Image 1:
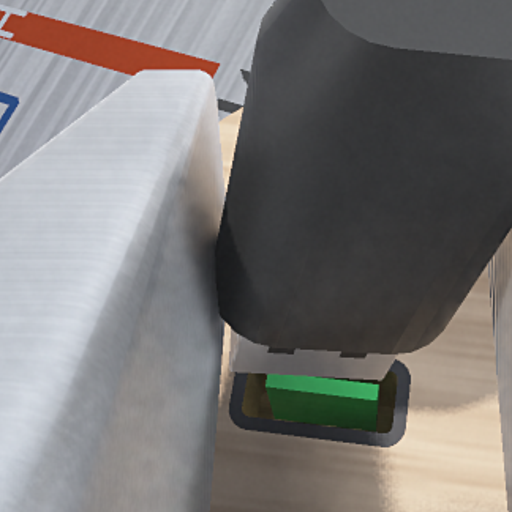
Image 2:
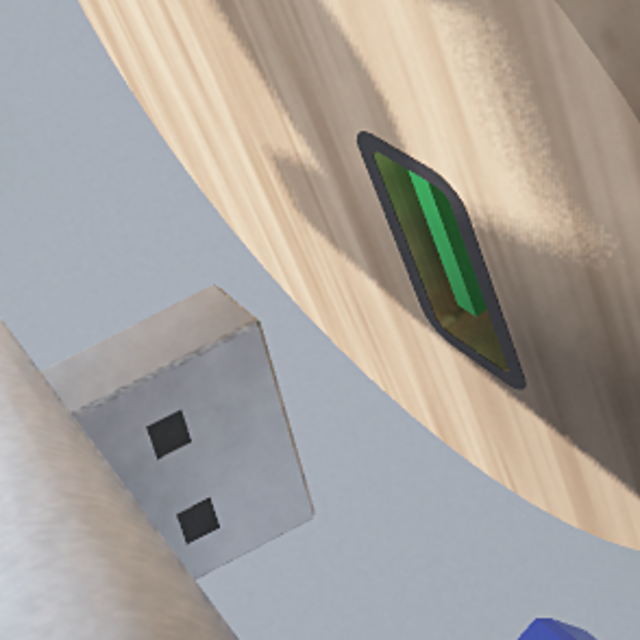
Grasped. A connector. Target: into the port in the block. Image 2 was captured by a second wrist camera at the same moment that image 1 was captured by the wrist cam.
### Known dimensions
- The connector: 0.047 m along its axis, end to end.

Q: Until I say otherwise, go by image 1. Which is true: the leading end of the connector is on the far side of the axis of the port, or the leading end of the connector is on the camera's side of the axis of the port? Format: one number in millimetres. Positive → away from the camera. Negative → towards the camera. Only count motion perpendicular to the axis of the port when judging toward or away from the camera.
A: +0.8
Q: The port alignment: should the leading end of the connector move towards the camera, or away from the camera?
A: towards
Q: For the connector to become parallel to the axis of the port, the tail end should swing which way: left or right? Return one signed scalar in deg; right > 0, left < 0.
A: -11
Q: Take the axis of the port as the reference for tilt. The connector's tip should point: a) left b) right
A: b
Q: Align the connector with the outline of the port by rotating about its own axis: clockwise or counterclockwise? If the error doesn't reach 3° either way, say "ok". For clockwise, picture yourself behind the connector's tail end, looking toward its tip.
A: clockwise
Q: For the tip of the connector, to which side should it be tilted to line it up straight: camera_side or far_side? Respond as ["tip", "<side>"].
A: ["tip", "far_side"]
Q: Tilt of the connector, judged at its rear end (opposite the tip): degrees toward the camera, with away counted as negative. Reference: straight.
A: -2°
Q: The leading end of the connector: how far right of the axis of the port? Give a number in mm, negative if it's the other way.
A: -0.5
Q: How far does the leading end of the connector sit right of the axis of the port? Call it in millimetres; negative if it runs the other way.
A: -0.5
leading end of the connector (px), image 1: (307,348)
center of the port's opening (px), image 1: (320,393)
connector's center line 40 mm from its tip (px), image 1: (424,68)
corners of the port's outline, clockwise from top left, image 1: (251,354), (398,372), (391,434), (240,415)
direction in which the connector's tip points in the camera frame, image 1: [-0.18, 0.55, 0.81]
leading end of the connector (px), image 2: (267,401)
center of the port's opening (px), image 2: (442,263)
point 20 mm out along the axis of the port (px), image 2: (110,523)
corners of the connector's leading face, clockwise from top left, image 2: (215,280), (261,319), (319,519), (273,473)
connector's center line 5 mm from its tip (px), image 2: (175,448)
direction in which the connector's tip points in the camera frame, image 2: [0.89, -0.44, 0.09]
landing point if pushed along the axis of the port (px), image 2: (437,268)
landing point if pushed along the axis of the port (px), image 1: (312,385)
